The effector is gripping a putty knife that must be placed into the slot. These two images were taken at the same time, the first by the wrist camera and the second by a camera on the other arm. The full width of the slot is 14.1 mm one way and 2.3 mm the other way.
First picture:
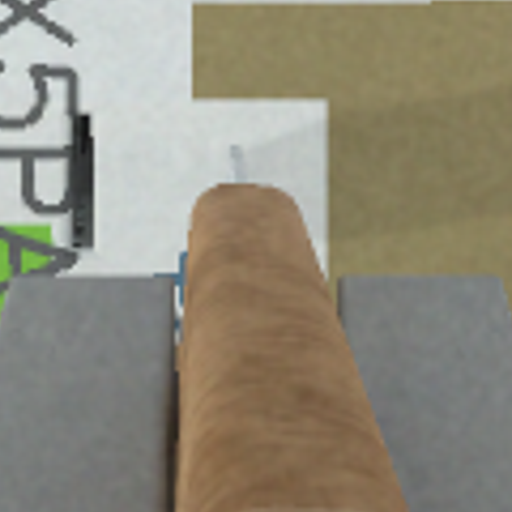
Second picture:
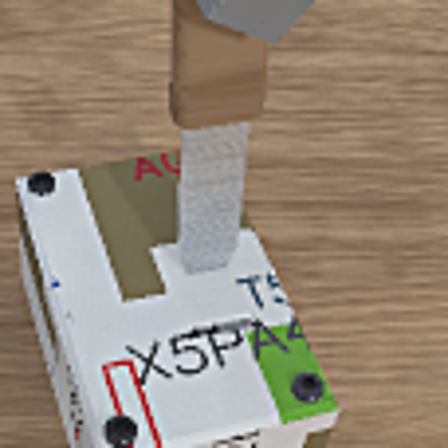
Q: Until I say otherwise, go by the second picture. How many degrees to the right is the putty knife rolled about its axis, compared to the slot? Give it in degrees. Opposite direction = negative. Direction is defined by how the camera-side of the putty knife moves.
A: -4
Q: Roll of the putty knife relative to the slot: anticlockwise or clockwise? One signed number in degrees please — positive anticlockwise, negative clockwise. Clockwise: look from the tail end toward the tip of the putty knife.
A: -4
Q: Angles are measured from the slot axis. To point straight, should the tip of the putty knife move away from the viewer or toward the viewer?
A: toward
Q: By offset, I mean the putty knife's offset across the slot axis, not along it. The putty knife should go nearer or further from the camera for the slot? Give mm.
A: Nearer, 14.1 mm.
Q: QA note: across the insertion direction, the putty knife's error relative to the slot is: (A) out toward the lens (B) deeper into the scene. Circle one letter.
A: B
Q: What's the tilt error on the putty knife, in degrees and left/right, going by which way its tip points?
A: 3° right
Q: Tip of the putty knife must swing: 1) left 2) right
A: 1
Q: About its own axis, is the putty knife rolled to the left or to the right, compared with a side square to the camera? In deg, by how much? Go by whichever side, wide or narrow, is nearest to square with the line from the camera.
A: 17° right
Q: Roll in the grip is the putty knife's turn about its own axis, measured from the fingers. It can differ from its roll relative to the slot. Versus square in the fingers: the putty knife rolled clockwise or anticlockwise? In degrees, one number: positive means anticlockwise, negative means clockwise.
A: -4
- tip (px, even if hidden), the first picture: (228, 198)
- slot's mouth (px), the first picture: (81, 183)
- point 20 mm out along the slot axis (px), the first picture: (72, 228)
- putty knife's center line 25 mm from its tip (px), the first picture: (234, 241)
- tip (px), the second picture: (206, 271)
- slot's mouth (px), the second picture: (221, 325)
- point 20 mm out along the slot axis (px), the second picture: (231, 264)
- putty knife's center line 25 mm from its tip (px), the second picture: (211, 193)
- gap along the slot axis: 0.4 mm
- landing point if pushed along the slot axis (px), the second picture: (206, 272)
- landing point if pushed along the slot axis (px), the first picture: (228, 197)
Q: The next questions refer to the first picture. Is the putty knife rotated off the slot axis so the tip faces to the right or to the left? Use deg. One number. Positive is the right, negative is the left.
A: +1
